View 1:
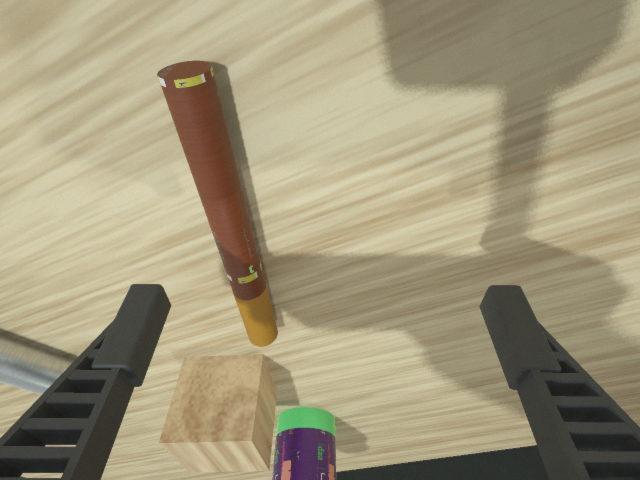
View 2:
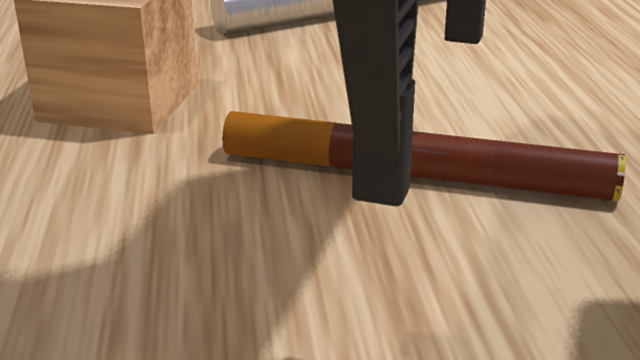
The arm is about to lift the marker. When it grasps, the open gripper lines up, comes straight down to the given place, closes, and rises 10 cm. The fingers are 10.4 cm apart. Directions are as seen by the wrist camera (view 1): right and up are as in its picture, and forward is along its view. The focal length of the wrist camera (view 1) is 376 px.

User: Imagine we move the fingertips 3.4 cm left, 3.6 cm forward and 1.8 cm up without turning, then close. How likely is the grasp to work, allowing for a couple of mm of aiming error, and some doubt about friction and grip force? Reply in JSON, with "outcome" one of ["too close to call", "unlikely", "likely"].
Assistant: {"outcome": "likely"}
